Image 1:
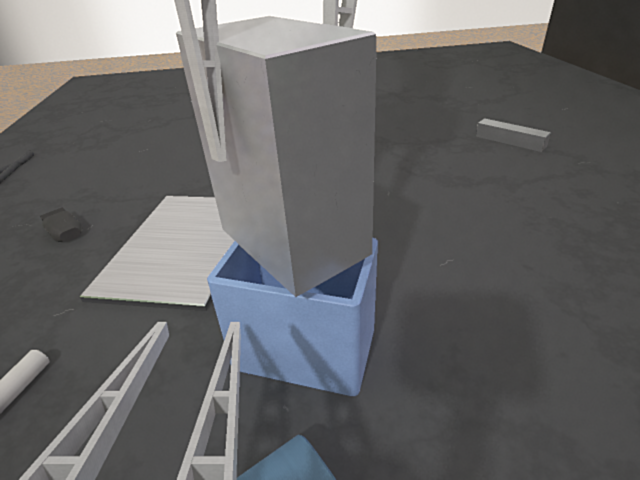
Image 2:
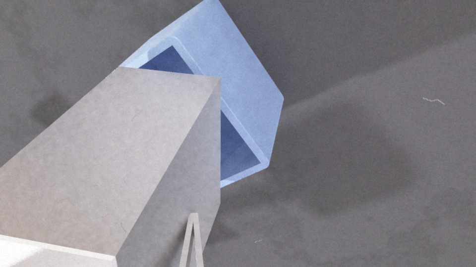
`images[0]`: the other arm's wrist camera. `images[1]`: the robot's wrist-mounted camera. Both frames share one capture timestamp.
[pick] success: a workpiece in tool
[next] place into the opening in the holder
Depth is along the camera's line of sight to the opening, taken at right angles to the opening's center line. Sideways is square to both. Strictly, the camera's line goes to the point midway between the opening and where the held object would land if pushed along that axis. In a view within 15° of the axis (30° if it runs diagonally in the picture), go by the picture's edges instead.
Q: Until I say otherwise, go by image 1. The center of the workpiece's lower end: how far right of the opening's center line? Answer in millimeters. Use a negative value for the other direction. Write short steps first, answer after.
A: Leading end at x=293, y=242, opening at x=295, y=258
Gap along the axis ≈ 8.5 mm
Pushed straight in, it lands at x=295, y=258
Its miss has a component of 1.0 px left
Scale that way ≈ 2.39 px/mm
Offset = 1.0 / 2.39 = 0.4 mm
=> -0.4
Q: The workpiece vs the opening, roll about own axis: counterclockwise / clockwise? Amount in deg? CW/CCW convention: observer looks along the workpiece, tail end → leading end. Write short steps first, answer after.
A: Across its leading end, its midline runs from x=256, y=260 to x=326, y=226
Matched to the opening, that would run from x=278, y=269 to x=305, y=219
So it's rolled about 36° clockwise
=> 36° clockwise
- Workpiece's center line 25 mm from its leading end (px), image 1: x=286, y=188
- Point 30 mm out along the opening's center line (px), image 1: x=289, y=196
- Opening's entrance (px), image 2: x=182, y=128
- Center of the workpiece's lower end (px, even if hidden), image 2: x=174, y=139
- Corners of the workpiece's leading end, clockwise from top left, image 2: x=121, y=67, x=219, y=78, x=219, y=201, x=138, y=188
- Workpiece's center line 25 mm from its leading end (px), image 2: x=148, y=180
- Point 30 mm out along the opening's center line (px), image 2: x=154, y=175
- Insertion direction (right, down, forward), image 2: [0.19, -0.52, 0.83]
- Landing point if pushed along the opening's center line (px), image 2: x=181, y=127
